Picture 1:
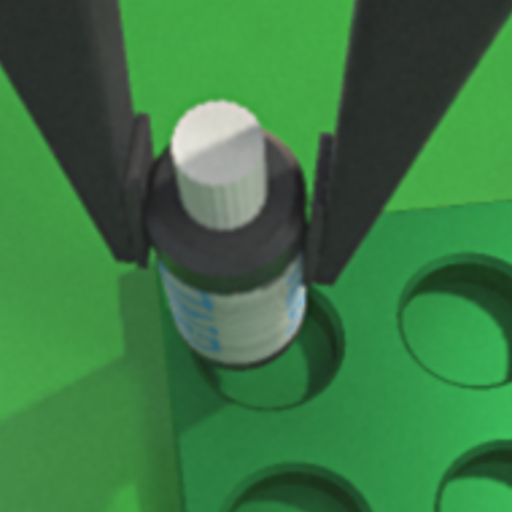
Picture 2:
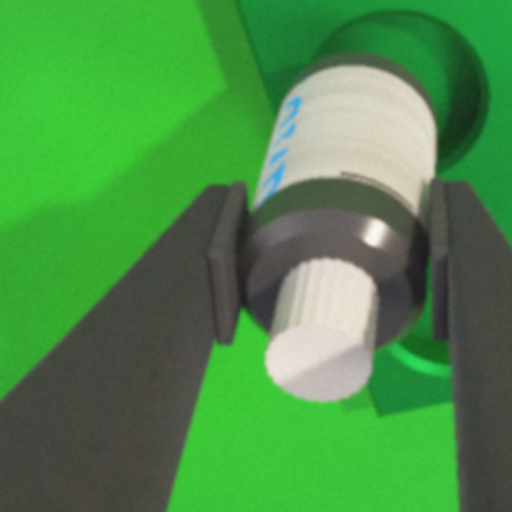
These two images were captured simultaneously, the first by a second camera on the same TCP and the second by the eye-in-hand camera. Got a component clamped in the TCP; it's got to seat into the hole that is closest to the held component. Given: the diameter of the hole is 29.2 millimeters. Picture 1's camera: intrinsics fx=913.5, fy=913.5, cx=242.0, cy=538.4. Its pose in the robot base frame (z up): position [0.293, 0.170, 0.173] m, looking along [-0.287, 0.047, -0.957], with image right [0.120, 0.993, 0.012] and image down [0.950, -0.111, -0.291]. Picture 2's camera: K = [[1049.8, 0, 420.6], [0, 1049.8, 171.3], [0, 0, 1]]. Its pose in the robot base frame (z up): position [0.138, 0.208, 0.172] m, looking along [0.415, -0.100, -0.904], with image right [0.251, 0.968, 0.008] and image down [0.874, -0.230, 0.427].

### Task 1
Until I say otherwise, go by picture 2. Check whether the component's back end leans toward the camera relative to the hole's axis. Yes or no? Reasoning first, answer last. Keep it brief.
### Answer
Leading end at (359, 114)
50 mm back along its center line: (326, 317)
If it were straight, that would be at (341, 270)
The difference has a component of 50.8 px away from the camera
At about 6.93 px/mm, that's 50.8 / 6.93 = 7.3 mm
Its back end leans asin(7.3 / 50) = 8° that way, so its leading end points toward the camera
Final answer: no
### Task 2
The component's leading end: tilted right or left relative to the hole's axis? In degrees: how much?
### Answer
right, 2°
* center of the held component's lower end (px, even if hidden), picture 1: (240, 314)
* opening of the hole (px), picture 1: (267, 340)
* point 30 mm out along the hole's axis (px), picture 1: (274, 254)
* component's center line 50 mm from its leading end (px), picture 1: (222, 176)
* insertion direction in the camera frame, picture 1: [-0.01, 0.29, 0.96]
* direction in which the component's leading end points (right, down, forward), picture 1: [0.05, 0.16, 0.99]
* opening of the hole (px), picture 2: (396, 99)
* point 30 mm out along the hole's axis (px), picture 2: (393, 174)
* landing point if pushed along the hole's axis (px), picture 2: (361, 97)
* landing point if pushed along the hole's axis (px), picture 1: (239, 334)
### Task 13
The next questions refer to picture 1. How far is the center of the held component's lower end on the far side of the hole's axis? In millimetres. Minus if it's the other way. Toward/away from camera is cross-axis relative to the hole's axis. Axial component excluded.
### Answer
1.0
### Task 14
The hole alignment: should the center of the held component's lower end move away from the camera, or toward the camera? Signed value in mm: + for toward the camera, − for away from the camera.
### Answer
1.0
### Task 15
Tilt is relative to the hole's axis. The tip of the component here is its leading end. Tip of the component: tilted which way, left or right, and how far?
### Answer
3° to the right
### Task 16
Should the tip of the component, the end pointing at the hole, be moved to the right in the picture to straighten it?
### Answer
No
